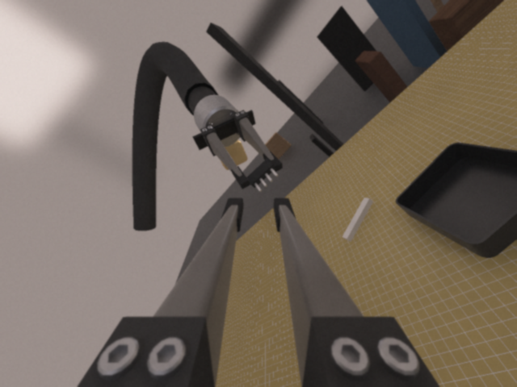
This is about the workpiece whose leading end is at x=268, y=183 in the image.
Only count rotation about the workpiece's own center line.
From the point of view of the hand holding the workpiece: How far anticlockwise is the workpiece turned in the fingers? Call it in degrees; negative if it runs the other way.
-23

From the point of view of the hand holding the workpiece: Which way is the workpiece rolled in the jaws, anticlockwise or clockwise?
clockwise

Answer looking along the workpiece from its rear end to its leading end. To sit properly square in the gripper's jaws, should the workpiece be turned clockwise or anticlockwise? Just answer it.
anticlockwise
